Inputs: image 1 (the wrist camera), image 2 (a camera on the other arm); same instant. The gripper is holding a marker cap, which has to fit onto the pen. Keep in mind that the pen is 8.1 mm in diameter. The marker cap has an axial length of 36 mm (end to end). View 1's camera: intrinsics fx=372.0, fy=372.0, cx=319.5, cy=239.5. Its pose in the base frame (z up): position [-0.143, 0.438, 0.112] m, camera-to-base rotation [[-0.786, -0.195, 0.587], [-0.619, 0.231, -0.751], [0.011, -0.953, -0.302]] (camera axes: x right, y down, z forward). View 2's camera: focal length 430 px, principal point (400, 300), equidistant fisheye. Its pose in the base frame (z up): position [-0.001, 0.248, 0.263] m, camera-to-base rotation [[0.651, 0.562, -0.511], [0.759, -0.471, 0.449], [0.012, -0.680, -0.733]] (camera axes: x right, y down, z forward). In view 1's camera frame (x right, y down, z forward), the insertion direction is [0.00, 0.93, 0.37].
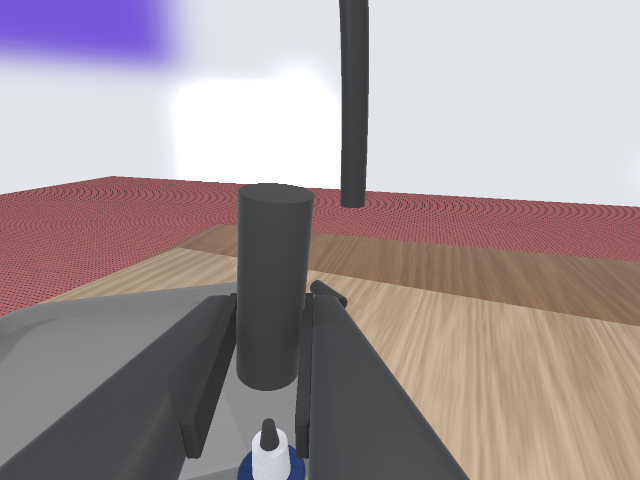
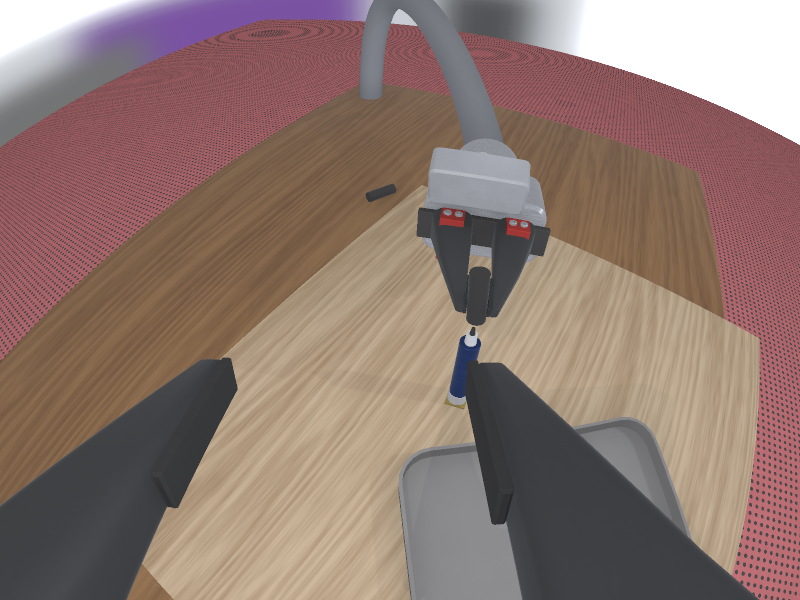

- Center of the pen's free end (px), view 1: (268, 423)
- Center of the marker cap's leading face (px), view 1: (267, 368)
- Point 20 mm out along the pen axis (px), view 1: (262, 341)
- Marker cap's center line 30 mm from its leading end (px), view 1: (275, 226)
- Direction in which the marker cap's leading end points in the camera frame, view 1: [-0.09, 0.92, 0.37]
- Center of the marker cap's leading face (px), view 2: (476, 319)
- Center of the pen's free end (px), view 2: (473, 328)
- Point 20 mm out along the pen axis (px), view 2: (478, 305)
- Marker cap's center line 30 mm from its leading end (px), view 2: (479, 281)
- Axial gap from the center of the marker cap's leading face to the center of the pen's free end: 1.11 cm
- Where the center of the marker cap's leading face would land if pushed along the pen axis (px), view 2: (473, 331)
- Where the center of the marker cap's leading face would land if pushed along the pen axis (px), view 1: (270, 411)
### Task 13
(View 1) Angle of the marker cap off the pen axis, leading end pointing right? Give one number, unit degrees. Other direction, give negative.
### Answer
-5.2
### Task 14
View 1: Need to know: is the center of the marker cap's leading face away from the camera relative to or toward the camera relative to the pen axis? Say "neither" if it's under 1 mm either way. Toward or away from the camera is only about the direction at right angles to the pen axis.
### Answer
Away
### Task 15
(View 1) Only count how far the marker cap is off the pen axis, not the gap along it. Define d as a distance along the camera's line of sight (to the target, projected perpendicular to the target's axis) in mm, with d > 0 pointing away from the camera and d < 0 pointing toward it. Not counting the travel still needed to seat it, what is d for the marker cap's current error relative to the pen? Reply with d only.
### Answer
2.9
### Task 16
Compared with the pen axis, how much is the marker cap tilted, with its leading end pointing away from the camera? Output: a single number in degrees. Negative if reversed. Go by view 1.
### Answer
1.0
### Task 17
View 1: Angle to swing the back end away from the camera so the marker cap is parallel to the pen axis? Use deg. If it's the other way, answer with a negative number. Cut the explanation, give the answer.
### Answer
1.0
